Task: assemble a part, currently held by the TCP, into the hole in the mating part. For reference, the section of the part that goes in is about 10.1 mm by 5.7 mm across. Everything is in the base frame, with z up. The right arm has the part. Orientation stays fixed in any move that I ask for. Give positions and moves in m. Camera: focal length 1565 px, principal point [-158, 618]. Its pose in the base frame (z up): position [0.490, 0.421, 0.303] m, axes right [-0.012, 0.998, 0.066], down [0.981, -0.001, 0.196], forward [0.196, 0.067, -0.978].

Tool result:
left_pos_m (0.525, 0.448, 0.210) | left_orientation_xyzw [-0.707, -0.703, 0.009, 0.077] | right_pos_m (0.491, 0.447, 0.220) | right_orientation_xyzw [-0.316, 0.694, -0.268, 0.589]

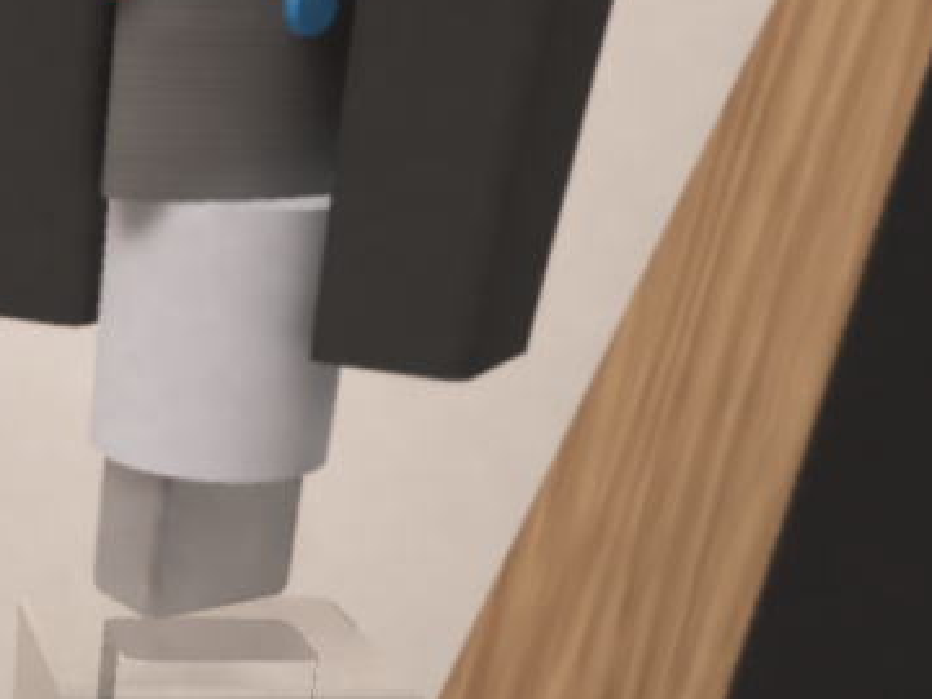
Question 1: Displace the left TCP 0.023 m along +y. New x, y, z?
(0.525, 0.471, 0.210)
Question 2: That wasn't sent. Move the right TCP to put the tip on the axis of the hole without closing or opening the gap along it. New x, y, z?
(0.491, 0.448, 0.220)
